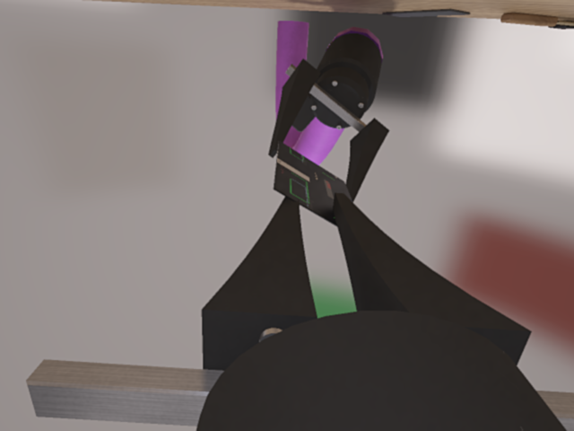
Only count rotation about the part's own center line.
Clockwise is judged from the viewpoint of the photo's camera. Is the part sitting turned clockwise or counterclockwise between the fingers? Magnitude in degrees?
clockwise, 28 deg
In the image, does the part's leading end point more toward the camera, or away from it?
away
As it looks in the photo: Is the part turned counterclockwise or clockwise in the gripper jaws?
clockwise
